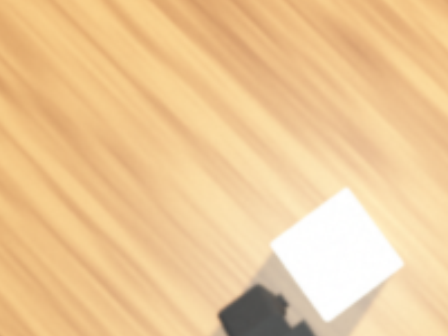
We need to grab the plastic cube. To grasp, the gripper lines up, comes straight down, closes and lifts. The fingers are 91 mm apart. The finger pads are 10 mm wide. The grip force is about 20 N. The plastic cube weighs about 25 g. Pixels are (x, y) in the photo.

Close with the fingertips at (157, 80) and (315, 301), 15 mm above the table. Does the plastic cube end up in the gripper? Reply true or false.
false
